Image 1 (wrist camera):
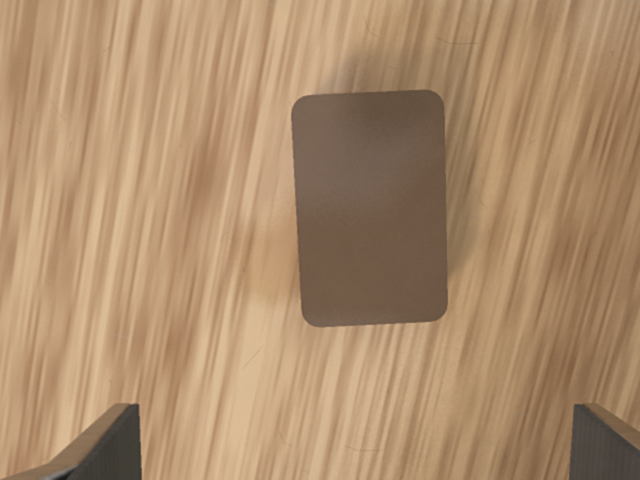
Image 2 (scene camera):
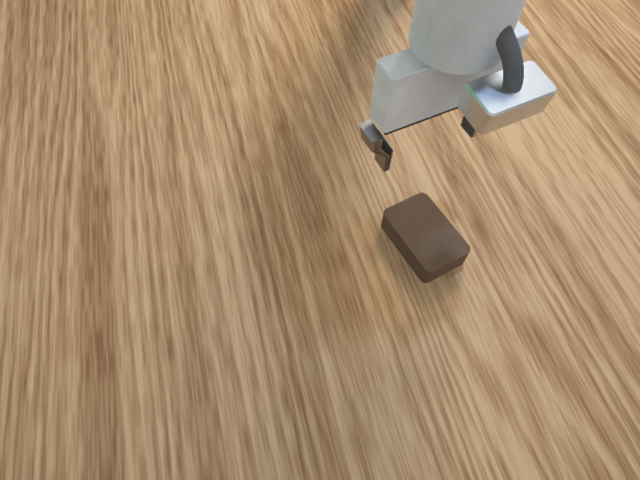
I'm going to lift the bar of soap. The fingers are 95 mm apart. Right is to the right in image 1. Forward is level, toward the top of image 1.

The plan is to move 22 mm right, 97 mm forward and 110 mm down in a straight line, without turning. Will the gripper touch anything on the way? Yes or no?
Yes
